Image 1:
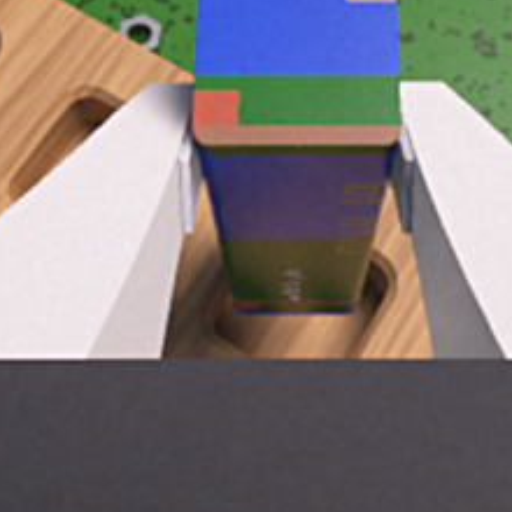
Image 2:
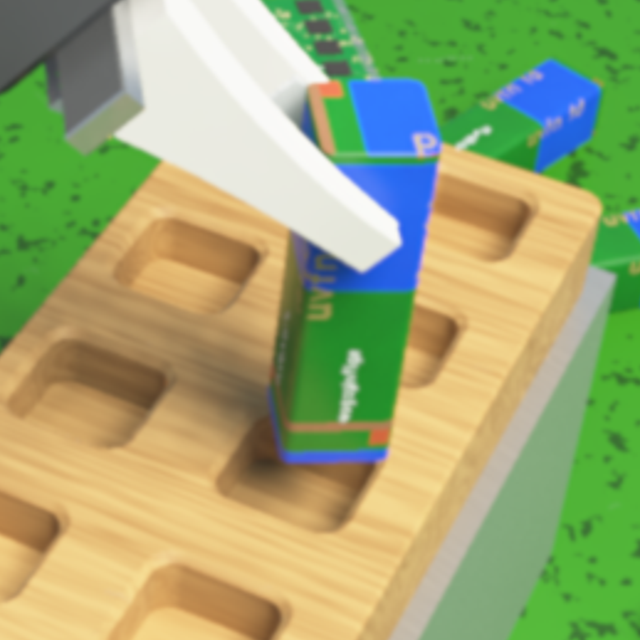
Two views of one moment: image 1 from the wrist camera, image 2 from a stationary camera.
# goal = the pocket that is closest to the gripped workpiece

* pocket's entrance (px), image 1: (298, 296)
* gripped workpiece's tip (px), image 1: (295, 253)
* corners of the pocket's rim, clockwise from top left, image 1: (275, 200), (398, 273), (323, 402), (196, 320)
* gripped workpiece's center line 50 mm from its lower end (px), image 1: (296, 162)
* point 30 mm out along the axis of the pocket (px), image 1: (299, 258)
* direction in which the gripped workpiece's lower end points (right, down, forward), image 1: [0.00, 0.45, 0.90]
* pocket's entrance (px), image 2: (297, 466)
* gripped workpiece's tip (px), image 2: (327, 423)
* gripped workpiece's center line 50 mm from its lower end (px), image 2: (352, 254)
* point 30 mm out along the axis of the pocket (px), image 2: (310, 370)
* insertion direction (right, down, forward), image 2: [-0.06, 0.78, 0.63]
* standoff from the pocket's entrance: 0.0130 m
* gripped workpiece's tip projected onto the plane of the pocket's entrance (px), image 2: (321, 463)
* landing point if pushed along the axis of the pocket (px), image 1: (295, 270)

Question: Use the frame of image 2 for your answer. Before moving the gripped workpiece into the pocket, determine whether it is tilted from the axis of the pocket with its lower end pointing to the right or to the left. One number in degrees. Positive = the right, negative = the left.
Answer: 0

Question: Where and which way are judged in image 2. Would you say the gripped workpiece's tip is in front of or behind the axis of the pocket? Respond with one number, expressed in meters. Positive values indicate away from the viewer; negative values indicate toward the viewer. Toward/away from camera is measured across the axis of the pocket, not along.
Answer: 0.0020

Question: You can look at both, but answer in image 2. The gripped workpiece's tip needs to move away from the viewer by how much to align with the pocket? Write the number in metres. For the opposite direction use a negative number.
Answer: -0.0020

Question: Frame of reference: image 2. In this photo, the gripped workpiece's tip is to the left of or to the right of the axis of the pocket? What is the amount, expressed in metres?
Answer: right, 0.0054 m

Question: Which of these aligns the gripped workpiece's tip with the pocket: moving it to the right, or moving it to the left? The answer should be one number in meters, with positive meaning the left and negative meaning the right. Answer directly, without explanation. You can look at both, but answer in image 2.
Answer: 0.0054

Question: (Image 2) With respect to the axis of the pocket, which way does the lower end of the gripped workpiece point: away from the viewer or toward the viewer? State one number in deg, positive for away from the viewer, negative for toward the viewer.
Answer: 0

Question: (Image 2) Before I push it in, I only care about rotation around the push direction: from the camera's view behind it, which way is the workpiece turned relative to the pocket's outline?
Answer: Counterclockwise

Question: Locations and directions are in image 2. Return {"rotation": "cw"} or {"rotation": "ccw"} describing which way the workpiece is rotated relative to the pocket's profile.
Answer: {"rotation": "ccw"}

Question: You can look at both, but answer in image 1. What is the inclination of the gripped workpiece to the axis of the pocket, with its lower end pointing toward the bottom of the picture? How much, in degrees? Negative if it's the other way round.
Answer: 0

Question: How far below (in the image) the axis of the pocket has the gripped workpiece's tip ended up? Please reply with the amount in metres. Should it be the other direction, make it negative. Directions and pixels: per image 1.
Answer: -0.0057
